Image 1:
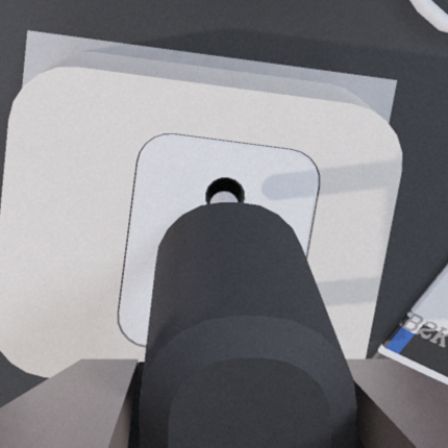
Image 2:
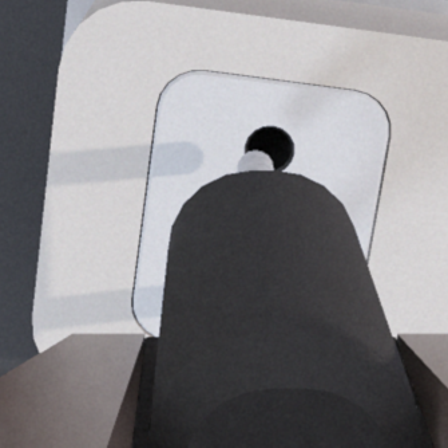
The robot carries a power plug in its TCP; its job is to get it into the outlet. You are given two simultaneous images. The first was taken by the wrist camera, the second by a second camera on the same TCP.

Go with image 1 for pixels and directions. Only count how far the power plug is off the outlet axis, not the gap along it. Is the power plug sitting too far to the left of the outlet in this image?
No
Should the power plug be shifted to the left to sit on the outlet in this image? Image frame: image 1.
Yes
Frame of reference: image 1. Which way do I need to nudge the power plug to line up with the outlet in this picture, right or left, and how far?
Left, 1 mm
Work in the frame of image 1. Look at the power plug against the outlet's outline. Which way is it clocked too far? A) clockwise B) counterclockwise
B
